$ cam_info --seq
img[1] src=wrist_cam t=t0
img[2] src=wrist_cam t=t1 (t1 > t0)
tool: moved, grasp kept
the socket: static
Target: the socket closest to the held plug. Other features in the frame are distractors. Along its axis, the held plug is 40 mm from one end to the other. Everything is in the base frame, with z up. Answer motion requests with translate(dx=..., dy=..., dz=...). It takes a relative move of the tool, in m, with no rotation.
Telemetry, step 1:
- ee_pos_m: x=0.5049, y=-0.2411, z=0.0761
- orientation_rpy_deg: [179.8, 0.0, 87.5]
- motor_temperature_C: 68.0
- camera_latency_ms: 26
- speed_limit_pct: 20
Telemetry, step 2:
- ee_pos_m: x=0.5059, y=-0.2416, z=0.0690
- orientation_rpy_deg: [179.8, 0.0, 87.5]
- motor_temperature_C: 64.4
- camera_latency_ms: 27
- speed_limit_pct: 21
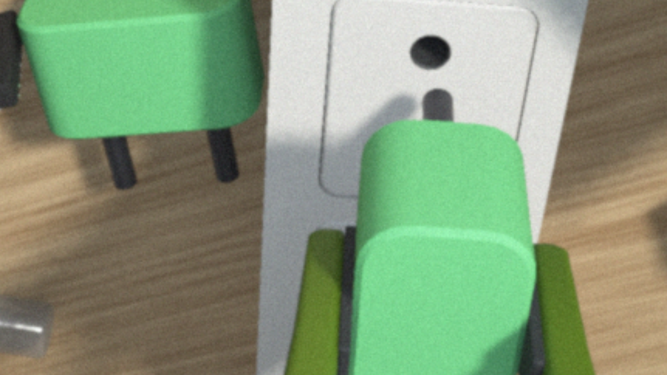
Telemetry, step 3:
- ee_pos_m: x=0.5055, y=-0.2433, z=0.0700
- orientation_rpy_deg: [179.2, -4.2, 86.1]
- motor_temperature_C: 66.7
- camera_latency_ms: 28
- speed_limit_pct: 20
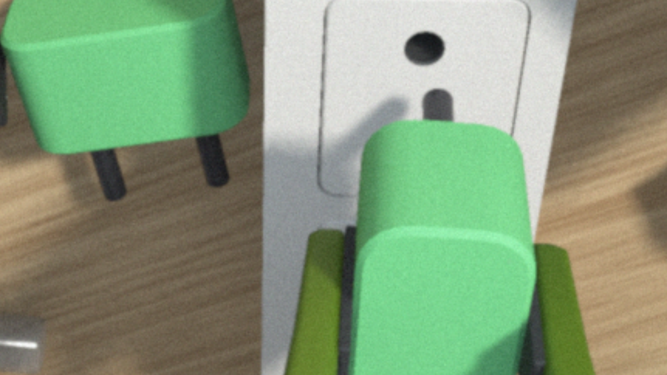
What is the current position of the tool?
x=0.5055, y=-0.2433, z=0.0700
